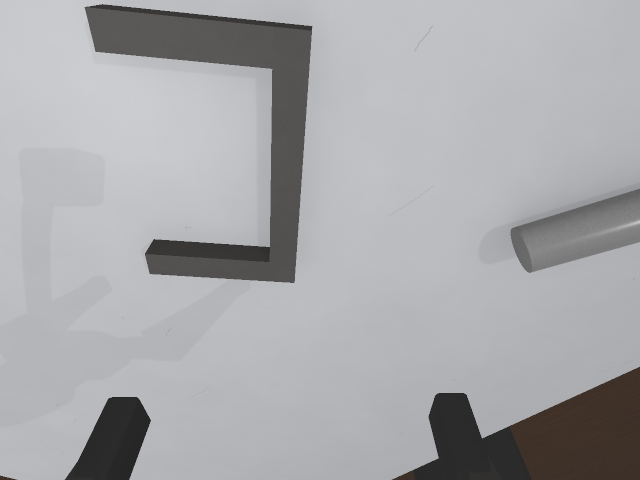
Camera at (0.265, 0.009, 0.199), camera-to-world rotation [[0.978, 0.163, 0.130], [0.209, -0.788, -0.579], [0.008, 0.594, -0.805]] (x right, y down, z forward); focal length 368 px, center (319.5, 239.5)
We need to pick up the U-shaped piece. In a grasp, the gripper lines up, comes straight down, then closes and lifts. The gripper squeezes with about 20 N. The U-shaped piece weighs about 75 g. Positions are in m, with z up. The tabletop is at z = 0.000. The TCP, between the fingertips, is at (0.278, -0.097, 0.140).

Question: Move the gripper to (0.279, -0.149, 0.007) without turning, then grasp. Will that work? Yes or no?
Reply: No

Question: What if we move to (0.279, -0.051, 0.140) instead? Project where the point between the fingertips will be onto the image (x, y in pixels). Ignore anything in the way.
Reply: (324, 304)

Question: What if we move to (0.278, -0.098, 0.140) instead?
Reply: (287, 409)
